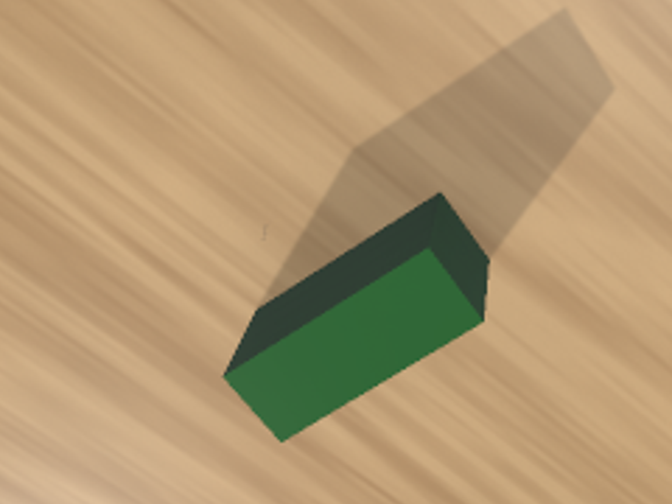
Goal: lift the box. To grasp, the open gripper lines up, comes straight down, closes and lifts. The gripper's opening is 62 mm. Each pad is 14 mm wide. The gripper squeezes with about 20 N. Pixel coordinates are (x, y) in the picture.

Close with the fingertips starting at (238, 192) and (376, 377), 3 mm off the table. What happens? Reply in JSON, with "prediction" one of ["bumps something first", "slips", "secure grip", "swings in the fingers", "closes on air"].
{"prediction": "secure grip"}
